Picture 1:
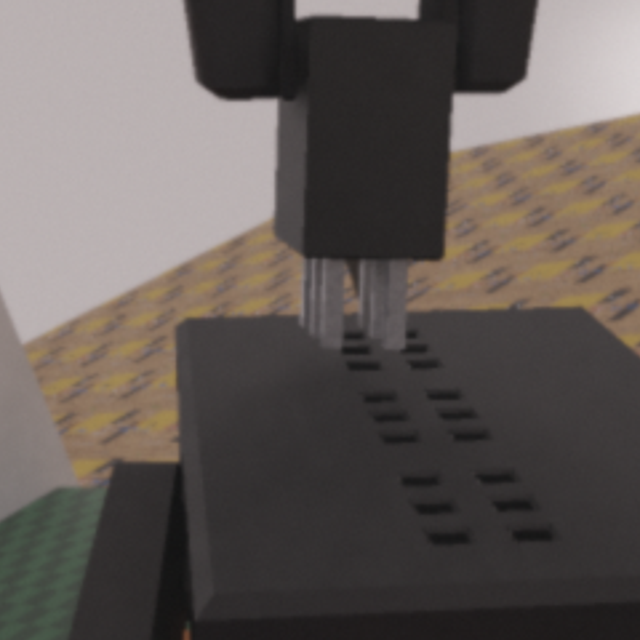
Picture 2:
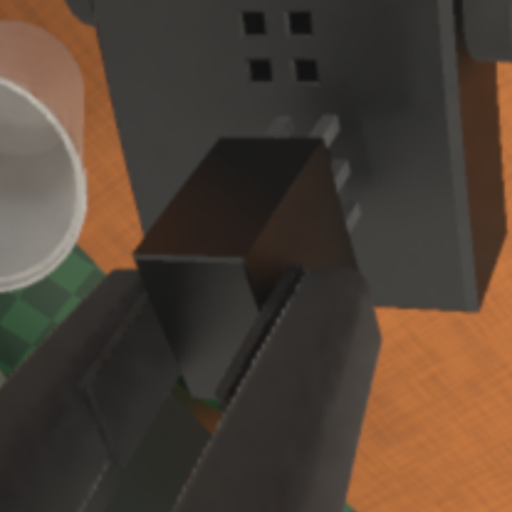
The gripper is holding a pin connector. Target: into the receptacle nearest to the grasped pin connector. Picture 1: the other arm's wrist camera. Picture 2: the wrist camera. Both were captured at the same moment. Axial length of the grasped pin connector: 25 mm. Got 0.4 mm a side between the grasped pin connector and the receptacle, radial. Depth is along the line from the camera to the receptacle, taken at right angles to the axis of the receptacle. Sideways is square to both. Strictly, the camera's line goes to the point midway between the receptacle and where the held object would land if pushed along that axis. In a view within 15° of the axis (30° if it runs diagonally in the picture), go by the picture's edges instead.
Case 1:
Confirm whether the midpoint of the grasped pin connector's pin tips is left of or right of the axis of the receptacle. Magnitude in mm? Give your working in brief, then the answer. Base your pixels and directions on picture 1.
Tip at (350, 336), receptacle at (386, 349)
Gap along the axis ≈ 2.5 mm
Pushed straight in, it lands at (350, 366)
Its miss has a component of 35.7 px left
Scale that way ≈ 11.77 px/mm
Offset = 35.7 / 11.77 = 3.0 mm
Final answer: Left, 3.0 mm
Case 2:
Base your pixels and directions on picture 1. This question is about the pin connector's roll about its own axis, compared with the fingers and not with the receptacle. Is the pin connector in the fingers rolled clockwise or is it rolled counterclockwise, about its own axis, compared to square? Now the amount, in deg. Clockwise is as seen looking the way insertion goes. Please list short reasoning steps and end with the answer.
Across its tip, its midline runs from (311, 336) to (389, 336)
Square in the fingers, that would run from (311, 336) to (389, 336)
So it's rolled about 0°
Final answer: 0 degrees
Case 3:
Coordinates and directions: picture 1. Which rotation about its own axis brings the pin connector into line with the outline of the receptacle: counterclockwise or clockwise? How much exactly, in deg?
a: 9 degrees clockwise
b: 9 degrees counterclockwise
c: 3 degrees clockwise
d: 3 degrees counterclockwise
c
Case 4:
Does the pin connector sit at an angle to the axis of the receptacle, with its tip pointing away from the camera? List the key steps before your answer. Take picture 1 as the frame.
Tip at (350, 336)
20 mm back along its center line: (360, 90)
If it were straight, that would be at (351, 91)
The difference has a component of 2.2 px away from the camera
At about 1.24 px/mm, that's 2.2 / 1.24 = 1.8 mm
Its rear end leans asin(1.8 / 20) = 5° that way, so its tip points toward the camera
Final answer: No
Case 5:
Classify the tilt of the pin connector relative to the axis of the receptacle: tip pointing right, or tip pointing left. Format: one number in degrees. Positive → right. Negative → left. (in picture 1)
-2
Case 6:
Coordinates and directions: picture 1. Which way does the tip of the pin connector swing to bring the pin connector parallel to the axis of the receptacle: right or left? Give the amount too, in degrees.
Right, 2 degrees
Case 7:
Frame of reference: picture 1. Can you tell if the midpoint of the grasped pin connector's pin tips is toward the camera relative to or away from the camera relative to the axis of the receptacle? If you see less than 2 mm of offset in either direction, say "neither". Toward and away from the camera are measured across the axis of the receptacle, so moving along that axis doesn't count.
Toward
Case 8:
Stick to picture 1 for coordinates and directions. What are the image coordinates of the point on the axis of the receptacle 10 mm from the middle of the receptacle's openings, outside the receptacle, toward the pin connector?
(387, 235)
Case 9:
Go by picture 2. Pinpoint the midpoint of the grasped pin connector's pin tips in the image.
(319, 165)
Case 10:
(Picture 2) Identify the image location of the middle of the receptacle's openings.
(301, 194)
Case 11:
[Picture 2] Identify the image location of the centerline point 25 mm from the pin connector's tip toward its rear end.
(216, 331)
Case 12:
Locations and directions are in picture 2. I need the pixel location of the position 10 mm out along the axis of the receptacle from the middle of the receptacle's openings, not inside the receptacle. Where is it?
(267, 246)
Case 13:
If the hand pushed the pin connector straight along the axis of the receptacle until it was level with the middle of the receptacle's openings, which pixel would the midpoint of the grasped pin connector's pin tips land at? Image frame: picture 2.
(327, 153)
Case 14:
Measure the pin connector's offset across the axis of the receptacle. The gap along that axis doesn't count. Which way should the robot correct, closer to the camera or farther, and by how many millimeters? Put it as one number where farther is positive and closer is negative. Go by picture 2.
+6.2 mm
